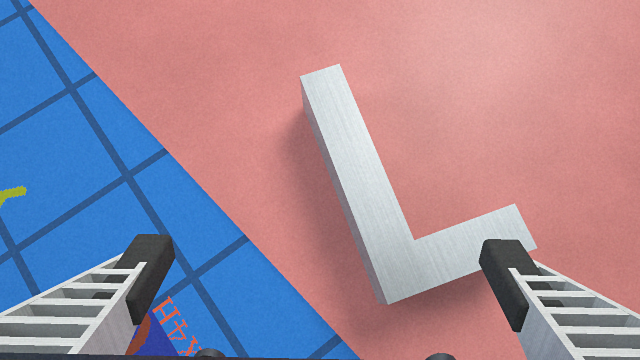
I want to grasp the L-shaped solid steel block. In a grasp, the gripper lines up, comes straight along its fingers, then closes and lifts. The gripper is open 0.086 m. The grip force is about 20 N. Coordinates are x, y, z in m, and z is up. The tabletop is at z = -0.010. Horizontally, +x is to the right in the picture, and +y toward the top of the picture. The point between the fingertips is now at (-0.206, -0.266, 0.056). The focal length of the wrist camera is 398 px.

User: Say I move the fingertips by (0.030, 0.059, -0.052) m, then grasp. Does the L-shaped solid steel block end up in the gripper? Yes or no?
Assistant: Yes

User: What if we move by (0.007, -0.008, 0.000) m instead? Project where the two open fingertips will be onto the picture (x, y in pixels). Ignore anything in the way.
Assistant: (196, 274) and (509, 279)

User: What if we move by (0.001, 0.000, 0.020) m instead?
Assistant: (144, 235) and (515, 241)

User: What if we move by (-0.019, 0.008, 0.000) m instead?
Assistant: (111, 220) and (410, 224)

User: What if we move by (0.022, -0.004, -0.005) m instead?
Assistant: (255, 261) and (554, 266)
